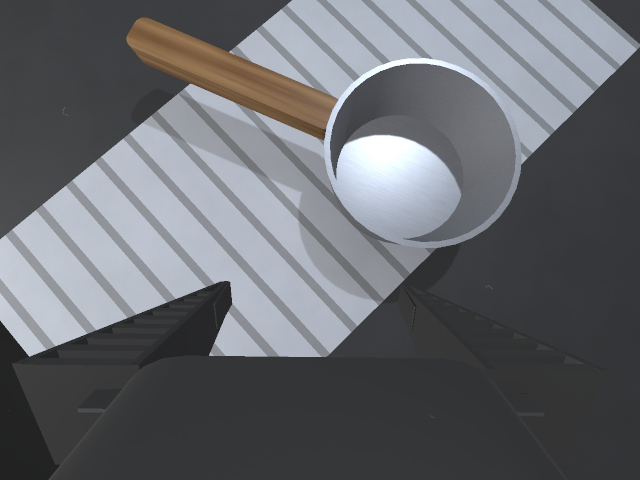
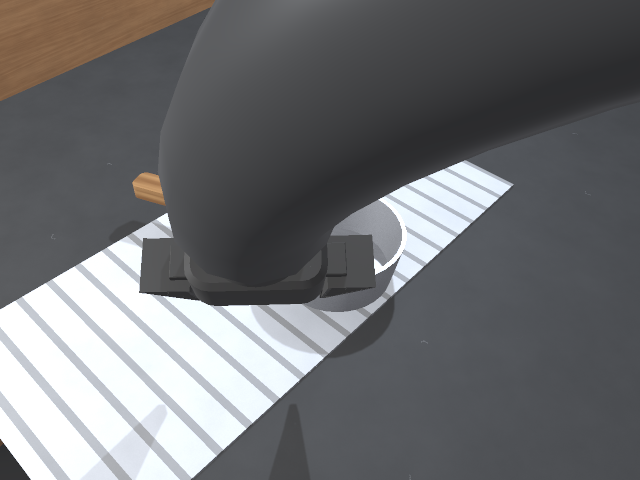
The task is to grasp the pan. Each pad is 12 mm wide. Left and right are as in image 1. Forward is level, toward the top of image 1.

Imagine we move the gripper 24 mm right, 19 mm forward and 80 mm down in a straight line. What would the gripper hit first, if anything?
The table
